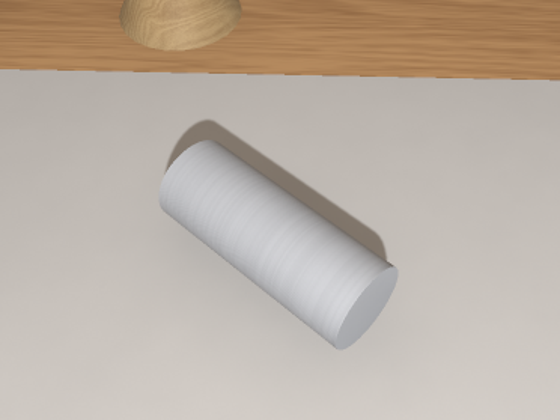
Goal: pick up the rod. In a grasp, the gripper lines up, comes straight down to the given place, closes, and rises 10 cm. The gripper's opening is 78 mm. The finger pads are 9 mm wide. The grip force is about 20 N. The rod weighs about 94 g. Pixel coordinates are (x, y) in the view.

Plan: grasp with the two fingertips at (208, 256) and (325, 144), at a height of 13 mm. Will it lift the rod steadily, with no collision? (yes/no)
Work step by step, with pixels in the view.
Way in: clear.
The fingers overlap it by 24 mm from their tips.
Width at the pads: 38 mm
Once gripped, the pads press on it about 10° from head-on.
Weight: about 94 g
Center of mass: (274, 238), 18 mm horizontally from the middle of where it's gripped
The pads can hold that.
Answer: yes
